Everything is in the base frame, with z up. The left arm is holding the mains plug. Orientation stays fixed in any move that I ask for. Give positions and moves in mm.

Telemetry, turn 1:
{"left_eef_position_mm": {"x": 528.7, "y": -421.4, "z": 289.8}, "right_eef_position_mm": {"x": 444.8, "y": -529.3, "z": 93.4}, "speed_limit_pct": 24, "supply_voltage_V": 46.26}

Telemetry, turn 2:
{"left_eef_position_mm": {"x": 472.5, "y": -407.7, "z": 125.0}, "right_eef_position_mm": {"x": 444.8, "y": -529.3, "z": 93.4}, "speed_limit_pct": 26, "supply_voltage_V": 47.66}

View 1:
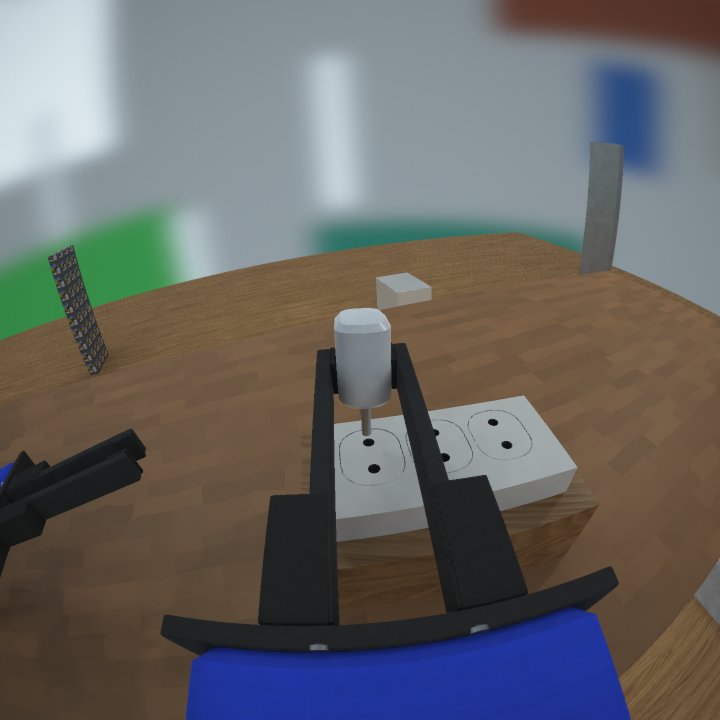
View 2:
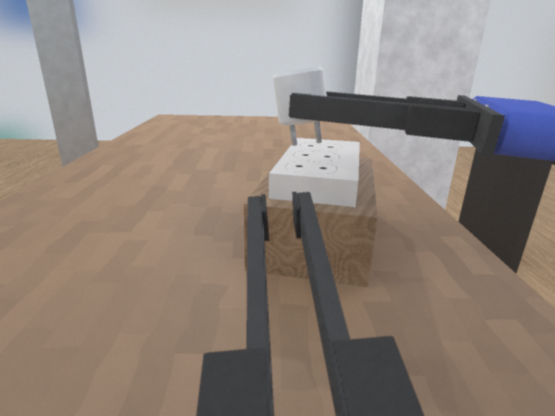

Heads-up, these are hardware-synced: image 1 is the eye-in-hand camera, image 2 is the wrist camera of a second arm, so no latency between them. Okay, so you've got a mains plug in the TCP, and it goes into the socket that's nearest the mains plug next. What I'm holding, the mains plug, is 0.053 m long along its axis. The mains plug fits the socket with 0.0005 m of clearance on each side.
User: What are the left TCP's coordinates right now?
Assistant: {"x": 472.5, "y": -407.7, "z": 125.0}
